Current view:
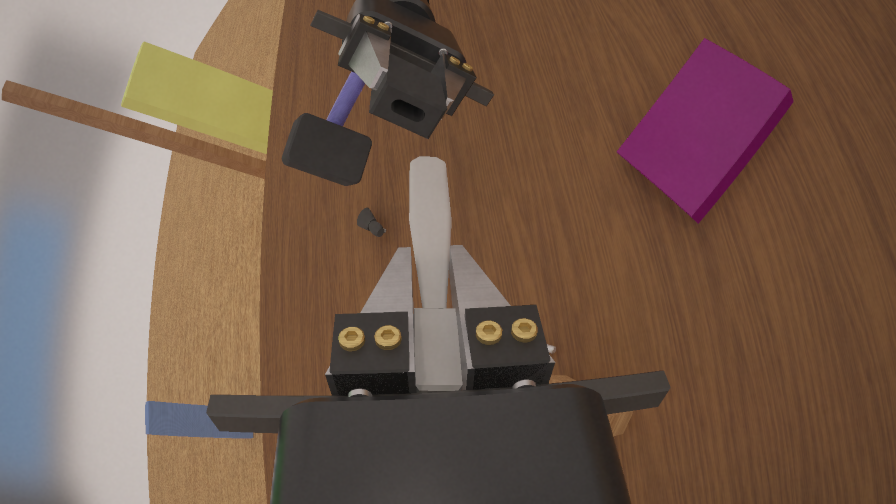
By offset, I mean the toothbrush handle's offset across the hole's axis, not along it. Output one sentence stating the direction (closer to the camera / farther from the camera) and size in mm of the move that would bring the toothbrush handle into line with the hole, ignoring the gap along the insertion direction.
Move it 8.4 mm closer to the camera.
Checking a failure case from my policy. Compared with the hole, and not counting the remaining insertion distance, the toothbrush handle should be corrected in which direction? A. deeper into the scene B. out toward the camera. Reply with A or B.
B
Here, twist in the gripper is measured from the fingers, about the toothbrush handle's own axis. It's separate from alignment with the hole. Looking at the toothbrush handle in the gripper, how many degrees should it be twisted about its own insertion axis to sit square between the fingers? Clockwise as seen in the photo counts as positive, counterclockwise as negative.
-4°
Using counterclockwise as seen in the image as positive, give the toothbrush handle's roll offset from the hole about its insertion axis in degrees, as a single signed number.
26
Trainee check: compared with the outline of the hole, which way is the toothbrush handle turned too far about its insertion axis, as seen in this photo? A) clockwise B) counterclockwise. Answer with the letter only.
B
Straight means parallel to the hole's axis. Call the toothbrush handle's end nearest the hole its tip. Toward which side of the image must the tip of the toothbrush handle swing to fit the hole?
Left
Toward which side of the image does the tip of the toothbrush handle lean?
Right
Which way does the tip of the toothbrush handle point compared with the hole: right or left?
Right
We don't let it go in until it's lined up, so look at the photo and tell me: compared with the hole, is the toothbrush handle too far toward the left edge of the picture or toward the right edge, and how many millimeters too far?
Toward the right edge, 6.2 mm
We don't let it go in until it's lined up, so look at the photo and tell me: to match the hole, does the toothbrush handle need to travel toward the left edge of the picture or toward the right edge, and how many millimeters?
Toward the left edge, 6.2 mm
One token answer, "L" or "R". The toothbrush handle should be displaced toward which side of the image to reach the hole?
L
